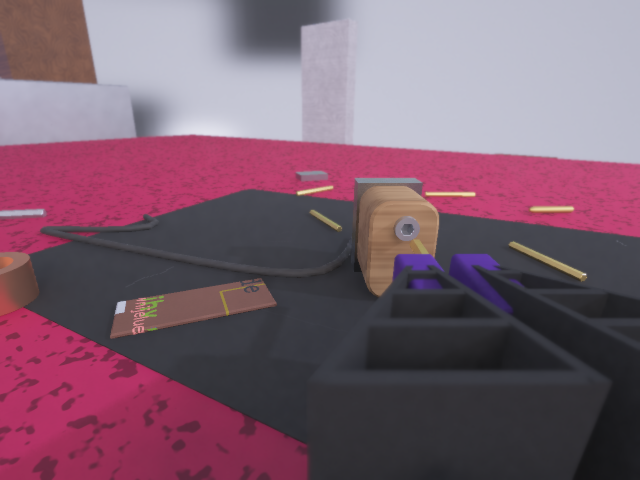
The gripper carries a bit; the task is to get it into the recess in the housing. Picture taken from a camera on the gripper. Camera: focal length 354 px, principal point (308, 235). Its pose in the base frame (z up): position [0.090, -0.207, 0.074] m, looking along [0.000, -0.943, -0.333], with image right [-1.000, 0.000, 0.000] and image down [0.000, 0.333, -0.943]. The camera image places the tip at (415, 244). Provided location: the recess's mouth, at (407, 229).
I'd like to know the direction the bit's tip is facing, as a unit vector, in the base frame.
[-0.09, -0.99, -0.05]

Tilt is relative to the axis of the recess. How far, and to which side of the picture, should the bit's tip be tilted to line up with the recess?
5° to the left

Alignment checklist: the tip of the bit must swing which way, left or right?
left

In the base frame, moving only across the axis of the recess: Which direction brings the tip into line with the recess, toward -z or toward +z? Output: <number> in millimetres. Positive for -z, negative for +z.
-0.5

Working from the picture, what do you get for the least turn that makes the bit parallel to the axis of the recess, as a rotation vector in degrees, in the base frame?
[-3, 0, 5]

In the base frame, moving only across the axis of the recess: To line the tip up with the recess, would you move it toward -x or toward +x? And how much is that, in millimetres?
-x, 0.9 mm

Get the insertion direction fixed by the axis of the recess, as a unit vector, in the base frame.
[0.00, -1.00, 0.00]

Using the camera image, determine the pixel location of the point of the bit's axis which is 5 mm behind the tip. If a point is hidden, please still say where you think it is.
(418, 249)

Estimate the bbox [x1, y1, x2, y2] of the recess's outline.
[401, 224, 413, 235]

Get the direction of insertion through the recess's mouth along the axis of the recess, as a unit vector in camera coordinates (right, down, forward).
[0.00, -0.33, 0.94]

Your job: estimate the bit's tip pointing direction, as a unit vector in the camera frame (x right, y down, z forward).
[0.09, -0.28, 0.95]

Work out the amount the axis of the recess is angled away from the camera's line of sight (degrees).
24°

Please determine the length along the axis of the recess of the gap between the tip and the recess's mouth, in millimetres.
13.5 mm

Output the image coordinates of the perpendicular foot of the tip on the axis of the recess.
(418, 242)

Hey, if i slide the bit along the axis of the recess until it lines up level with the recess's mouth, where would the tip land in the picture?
(404, 231)
